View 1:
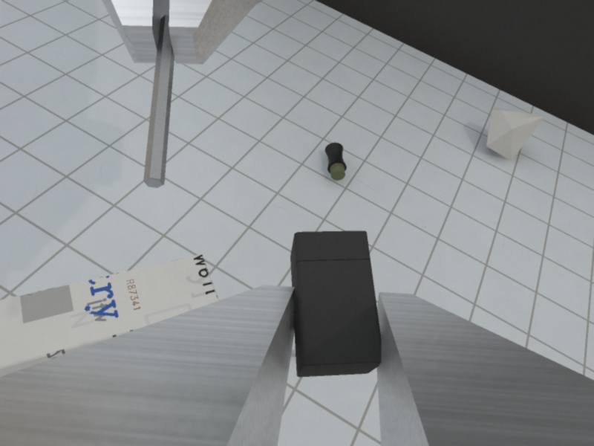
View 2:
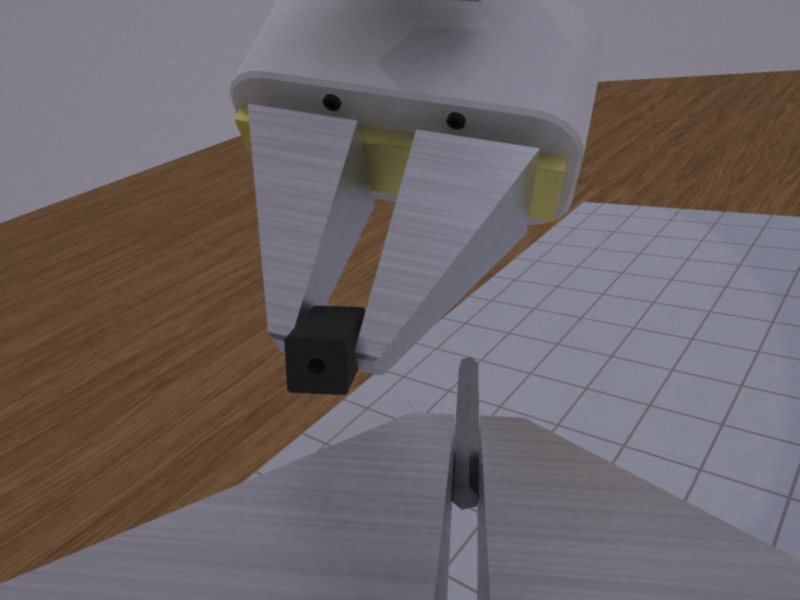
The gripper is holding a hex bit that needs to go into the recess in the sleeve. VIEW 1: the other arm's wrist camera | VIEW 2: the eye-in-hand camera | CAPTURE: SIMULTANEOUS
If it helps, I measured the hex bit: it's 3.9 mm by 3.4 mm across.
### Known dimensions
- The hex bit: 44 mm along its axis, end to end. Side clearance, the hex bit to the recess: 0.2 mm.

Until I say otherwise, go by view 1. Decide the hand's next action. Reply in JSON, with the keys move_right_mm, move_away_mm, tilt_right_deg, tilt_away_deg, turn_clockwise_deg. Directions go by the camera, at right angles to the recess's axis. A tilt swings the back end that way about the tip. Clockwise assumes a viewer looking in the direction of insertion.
{"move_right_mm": 33.4, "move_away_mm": 5.3, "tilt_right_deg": 0, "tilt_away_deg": 0, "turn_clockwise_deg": 18}

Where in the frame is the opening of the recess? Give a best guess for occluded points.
[326, 245]

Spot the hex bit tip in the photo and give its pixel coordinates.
[153, 183]

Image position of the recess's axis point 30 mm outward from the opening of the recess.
[315, 124]

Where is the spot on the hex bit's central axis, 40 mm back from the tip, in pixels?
[167, 33]

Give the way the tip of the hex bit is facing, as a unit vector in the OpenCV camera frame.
[0.06, 0.90, -0.44]

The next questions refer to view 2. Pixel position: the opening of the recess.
[316, 366]

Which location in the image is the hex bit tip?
[468, 365]

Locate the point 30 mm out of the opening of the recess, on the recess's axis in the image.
[273, 432]

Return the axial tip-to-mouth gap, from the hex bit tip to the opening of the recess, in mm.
10.9 mm

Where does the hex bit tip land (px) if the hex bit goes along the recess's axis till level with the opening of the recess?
[469, 345]

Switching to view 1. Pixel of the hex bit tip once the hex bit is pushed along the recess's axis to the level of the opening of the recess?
[149, 235]
